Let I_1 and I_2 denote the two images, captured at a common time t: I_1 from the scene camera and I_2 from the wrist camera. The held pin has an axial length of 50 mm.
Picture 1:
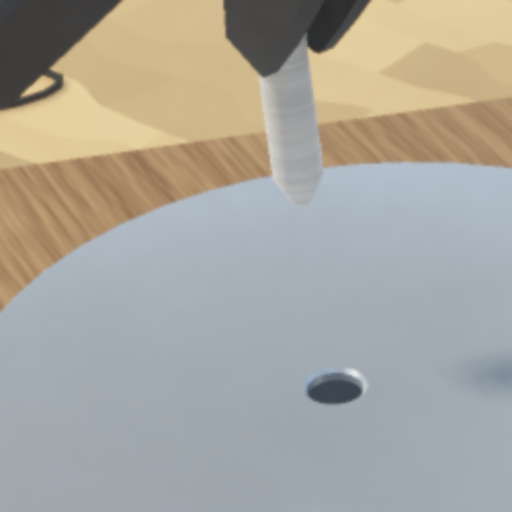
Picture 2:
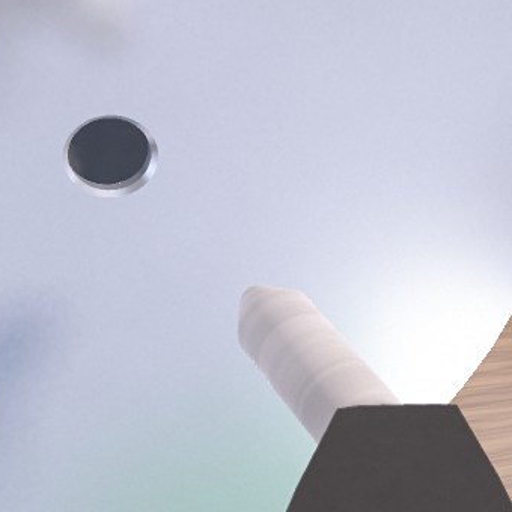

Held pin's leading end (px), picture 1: x=302, y=202
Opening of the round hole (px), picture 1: x=334, y=385
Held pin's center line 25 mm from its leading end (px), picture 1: x=284, y=72
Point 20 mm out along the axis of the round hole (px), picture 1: x=330, y=294
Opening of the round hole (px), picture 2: x=111, y=157
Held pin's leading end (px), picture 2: x=254, y=297
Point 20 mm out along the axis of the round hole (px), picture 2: x=150, y=236
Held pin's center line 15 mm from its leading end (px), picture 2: x=318, y=374
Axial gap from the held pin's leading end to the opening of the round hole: 36.0 mm
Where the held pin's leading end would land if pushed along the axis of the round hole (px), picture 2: x=167, y=149
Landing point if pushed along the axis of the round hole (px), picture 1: x=311, y=368

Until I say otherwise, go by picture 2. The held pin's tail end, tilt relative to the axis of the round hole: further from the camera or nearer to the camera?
Further

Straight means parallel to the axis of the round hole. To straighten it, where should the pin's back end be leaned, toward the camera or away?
It should be leaned toward the camera.

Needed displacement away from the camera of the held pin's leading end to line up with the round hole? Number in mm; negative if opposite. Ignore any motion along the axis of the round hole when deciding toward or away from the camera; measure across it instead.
-2.1

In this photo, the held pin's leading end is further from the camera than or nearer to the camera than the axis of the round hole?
Further

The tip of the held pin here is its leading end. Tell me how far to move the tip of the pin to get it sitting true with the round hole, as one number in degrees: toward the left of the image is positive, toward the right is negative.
-7°

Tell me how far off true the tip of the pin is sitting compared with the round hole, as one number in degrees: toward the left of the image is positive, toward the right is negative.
7°

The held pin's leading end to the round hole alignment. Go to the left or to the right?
Left

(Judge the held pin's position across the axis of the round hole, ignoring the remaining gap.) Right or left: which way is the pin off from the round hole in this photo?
It's off to the right.
